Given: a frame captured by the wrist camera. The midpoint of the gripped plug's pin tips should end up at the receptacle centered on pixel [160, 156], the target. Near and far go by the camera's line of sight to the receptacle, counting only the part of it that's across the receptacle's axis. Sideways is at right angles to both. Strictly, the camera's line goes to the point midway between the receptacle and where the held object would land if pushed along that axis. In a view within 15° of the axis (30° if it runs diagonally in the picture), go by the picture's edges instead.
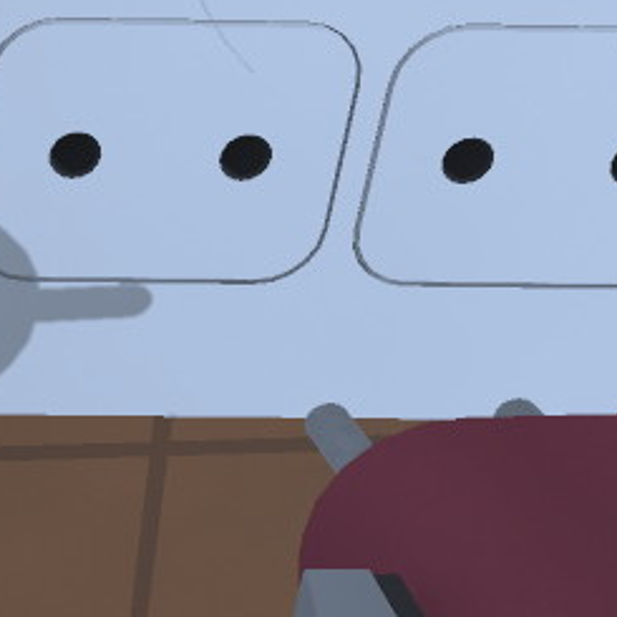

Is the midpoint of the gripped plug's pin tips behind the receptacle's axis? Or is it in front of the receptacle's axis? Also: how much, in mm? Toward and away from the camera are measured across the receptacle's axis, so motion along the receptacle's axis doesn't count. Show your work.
Tip at (417, 415), receptacle at (160, 156)
Gap along the axis ≈ 23.5 mm
Pushed straight in, it lands at (315, 283)
Its miss has a component of 190.4 px away from the viewer
Scale that way ≈ 7.46 px/mm
Offset = 190.4 / 7.46 = 25.5 mm
Final answer: 25.5 mm behind
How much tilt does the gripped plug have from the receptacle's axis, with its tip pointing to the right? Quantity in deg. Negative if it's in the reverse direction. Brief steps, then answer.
Tip at (417, 415)
20 mm back along its center line: (542, 562)
If it were straight, that would be at (535, 567)
The difference has a component of 9.0 px to the right
At about 12.18 px/mm, that's 9.0 / 12.18 = 0.7 mm
Its back end leans asin(0.7 / 20) = 2° that way, so its tip points to the left
Final answer: -2
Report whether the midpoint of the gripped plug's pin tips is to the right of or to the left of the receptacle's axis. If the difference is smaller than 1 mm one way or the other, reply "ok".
Right
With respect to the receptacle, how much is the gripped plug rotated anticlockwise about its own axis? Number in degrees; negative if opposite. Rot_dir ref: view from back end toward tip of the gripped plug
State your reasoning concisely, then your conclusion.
Across its tip, its midline runs from (303, 418) to (532, 413)
Matched to the receptacle, that would run from (303, 416) to (531, 415)
So it's rolled about 1° anticlockwise
Final answer: 1
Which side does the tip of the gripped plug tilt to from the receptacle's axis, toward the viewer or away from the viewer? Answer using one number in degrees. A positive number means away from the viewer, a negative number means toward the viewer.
0
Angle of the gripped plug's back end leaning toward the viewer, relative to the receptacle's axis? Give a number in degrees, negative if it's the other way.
0
